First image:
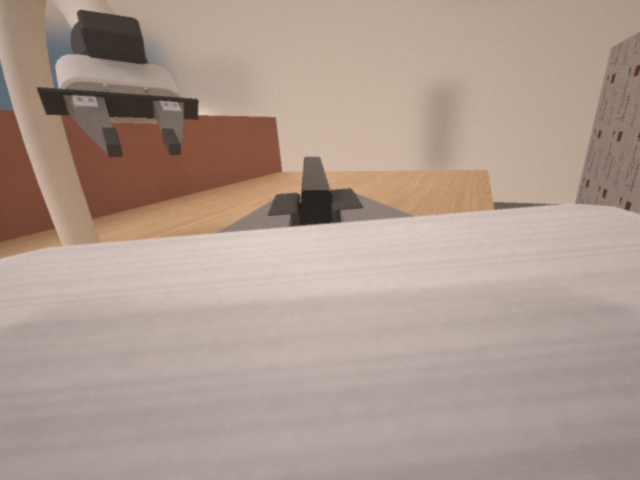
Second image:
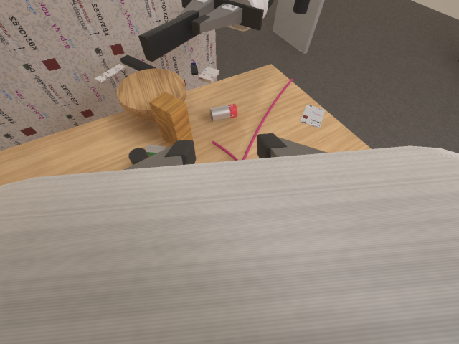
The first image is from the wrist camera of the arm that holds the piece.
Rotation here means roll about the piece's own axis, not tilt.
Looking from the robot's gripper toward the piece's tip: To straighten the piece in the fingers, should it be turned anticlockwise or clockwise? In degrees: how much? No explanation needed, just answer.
Anticlockwise, 5 degrees
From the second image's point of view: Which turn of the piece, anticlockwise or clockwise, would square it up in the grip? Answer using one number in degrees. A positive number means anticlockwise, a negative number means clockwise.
-5
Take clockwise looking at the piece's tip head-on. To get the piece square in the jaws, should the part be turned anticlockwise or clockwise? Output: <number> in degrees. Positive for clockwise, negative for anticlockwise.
5
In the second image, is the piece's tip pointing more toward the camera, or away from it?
Toward
